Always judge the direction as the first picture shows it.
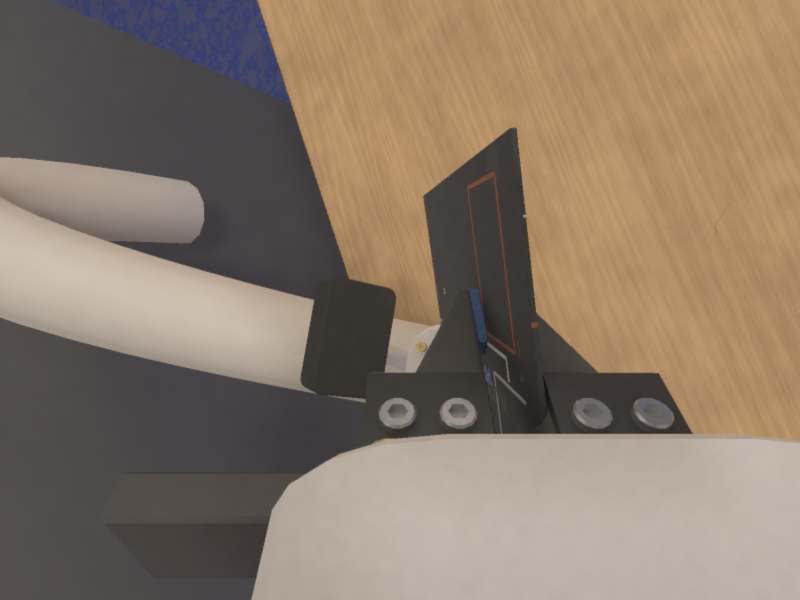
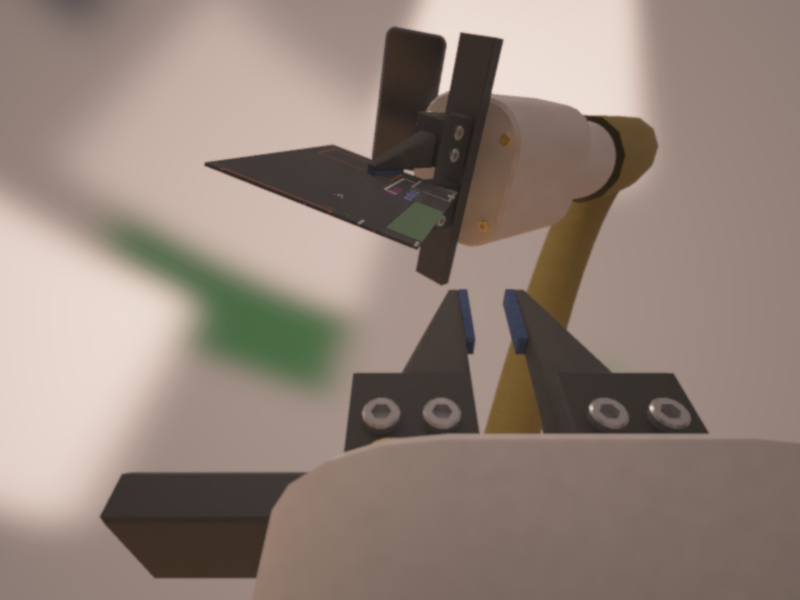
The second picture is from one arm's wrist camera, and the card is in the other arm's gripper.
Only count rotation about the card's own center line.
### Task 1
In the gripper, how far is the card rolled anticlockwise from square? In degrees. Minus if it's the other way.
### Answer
9
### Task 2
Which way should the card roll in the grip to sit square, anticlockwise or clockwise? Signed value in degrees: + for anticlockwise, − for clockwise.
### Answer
-9
